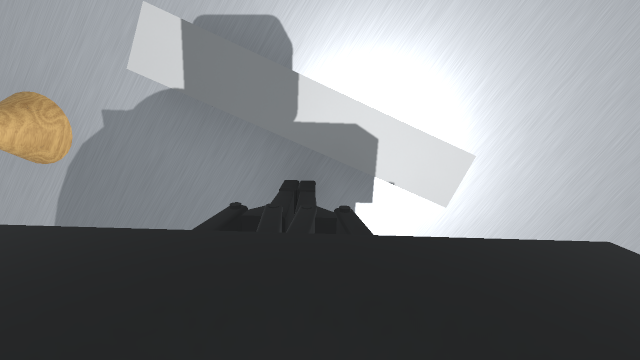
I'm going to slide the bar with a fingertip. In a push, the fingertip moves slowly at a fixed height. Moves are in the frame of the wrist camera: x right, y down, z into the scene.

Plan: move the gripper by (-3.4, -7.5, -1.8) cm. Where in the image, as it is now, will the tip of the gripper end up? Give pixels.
(233, 61)

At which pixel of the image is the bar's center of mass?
(309, 115)

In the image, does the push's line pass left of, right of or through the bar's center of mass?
Left of it

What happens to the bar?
It slides, and turns clockwise by about 20° (seen from above).
